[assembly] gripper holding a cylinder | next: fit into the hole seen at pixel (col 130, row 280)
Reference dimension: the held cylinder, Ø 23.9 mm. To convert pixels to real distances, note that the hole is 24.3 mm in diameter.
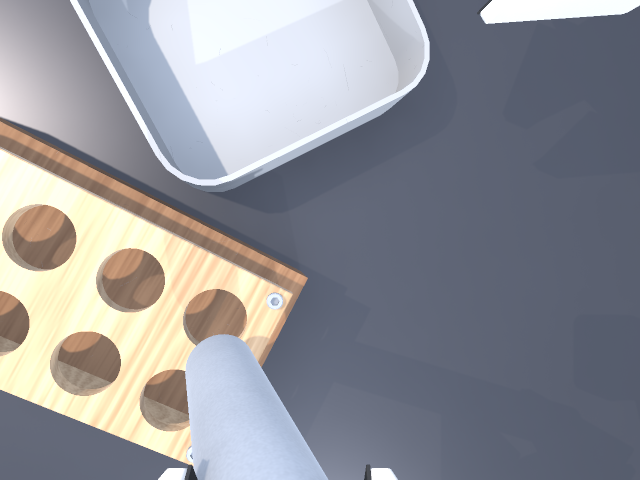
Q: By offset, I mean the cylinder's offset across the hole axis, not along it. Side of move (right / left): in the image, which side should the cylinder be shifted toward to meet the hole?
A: Left
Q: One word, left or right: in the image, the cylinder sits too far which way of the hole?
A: right
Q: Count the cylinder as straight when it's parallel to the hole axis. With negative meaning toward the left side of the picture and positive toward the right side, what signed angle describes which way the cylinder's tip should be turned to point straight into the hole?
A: +11°
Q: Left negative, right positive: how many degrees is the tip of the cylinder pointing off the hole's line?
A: -11°
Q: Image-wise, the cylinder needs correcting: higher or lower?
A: Higher
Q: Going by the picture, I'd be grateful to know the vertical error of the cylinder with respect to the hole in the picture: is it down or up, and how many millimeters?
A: Down, 29.9 mm
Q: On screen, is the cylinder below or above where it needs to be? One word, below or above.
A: below
